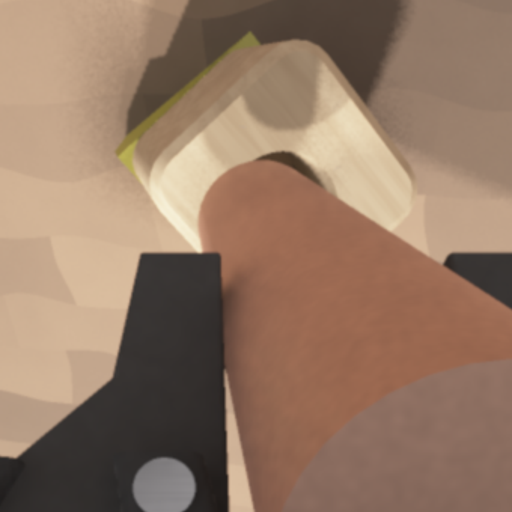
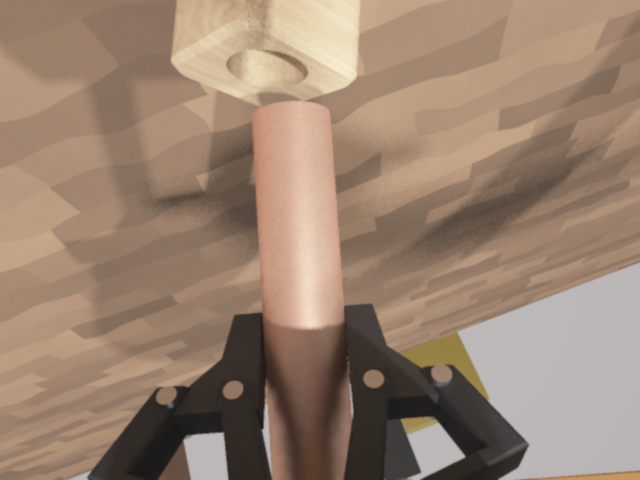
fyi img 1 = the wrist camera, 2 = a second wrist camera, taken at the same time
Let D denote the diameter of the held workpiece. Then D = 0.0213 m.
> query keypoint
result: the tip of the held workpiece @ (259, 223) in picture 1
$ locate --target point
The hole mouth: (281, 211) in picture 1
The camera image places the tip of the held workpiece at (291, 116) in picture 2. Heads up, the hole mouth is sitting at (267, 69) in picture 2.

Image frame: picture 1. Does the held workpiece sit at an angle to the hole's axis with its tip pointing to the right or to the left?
Right

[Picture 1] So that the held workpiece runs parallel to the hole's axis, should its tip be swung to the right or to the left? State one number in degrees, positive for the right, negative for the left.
-7

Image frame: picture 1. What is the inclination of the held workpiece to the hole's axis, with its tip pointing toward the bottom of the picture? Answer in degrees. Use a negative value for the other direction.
1

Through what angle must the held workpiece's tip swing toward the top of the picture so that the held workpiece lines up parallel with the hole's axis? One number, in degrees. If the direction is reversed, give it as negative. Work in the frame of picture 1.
1
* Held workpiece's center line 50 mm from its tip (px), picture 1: (312, 302)
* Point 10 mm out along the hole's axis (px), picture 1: (296, 221)
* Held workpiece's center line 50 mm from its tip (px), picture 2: (302, 299)
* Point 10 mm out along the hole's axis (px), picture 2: (264, 104)
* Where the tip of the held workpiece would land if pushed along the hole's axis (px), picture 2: (294, 71)
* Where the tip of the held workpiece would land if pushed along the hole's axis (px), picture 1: (243, 210)

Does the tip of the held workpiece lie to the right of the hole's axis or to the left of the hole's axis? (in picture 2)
Right

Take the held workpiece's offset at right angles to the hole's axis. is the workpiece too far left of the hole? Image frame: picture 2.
no
